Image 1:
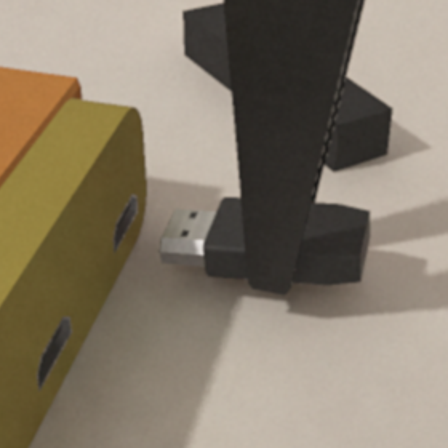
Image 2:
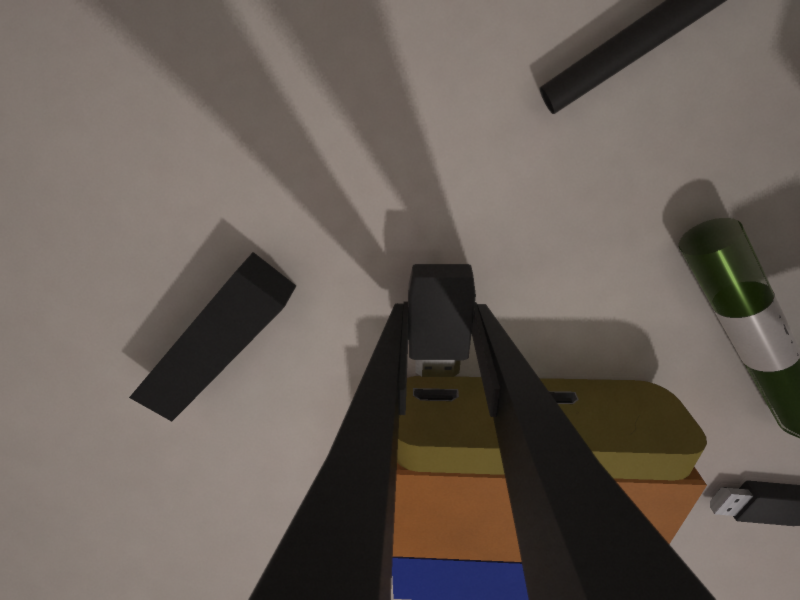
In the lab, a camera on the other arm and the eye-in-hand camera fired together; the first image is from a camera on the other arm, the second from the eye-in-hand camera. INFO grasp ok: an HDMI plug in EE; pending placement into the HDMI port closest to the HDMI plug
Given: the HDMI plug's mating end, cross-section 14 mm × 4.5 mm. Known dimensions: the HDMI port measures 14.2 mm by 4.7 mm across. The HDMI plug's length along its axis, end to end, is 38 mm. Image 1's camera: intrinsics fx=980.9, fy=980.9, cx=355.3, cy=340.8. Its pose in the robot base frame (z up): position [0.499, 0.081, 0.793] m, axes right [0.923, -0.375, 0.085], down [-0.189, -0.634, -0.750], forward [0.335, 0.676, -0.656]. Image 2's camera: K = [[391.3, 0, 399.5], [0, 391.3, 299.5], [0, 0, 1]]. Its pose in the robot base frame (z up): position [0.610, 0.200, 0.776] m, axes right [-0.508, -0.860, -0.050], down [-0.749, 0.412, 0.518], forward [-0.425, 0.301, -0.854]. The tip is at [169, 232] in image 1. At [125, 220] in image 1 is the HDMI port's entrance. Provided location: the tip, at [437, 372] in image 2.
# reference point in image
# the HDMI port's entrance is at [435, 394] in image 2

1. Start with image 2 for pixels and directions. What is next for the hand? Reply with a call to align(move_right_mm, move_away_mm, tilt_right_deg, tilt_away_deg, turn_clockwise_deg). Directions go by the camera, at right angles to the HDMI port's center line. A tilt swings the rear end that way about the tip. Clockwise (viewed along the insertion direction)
align(-0.2, -1.2, 0, 5, 1)
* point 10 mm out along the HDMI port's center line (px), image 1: [175, 227]
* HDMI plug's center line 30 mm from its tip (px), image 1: [321, 242]
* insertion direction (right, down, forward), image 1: [-0.99, -0.15, 0.04]
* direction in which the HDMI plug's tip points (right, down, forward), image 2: [0.02, 0.80, 0.59]
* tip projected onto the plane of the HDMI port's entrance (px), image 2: [436, 392]
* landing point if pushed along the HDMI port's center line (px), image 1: [125, 226]

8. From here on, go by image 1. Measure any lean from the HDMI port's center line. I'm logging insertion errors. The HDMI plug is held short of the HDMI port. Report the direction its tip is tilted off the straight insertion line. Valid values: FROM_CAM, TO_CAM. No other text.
FROM_CAM
